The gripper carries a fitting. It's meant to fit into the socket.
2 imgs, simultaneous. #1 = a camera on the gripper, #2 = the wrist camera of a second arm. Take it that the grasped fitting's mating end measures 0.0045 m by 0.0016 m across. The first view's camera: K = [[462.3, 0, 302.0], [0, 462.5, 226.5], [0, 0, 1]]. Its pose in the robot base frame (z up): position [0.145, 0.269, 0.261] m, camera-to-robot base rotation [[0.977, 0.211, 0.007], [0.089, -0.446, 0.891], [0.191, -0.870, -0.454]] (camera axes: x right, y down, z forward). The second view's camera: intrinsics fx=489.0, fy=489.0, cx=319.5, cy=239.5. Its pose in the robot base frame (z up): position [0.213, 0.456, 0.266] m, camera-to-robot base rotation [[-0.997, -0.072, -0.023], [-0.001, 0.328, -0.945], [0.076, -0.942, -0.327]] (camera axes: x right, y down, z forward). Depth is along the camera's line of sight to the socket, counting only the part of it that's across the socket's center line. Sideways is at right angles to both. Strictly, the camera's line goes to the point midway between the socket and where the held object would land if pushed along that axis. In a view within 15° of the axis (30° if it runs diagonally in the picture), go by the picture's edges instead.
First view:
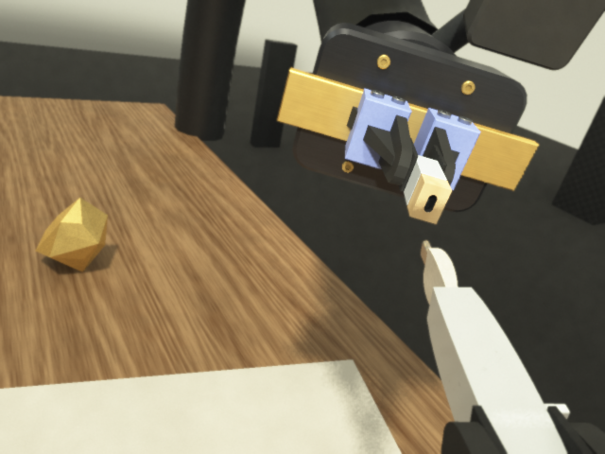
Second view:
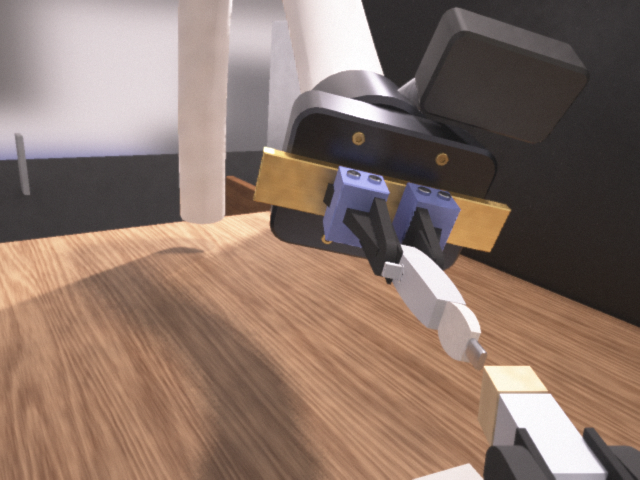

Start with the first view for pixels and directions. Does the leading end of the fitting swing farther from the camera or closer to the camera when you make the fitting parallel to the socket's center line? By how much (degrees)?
farther, 3.9°
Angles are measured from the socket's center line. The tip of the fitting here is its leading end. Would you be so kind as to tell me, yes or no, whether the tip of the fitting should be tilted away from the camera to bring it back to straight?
Yes
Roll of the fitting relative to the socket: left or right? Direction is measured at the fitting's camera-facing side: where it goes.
left
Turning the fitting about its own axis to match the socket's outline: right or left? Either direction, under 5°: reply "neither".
right
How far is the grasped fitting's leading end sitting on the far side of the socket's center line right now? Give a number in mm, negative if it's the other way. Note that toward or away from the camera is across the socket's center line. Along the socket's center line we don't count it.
2.4
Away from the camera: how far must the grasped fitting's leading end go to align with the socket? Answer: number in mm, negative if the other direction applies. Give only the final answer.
-2.4
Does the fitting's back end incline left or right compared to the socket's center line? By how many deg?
right, 4.4°
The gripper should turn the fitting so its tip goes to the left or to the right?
So the tip goes to the right.
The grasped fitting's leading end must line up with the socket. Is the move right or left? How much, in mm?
right, 4.8 mm
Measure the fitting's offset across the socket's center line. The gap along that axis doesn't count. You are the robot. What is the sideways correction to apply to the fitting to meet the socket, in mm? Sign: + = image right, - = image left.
+4.8 mm
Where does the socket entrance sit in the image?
(430, 203)
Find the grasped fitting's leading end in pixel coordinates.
(424, 248)
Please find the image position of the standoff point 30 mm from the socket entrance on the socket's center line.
(451, 262)
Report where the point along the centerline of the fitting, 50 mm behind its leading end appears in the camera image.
(503, 429)
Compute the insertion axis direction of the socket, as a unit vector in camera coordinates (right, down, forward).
[0.09, -0.46, 0.88]
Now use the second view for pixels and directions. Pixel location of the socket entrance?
(503, 393)
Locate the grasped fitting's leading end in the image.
(481, 361)
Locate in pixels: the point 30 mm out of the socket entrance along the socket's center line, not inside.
(456, 313)
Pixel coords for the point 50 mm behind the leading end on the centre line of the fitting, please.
(413, 273)
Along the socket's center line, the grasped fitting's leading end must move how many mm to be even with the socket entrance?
17.5 mm
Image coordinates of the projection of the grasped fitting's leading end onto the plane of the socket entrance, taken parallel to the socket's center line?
(513, 416)
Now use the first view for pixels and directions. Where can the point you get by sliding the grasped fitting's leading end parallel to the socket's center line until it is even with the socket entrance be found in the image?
(415, 216)
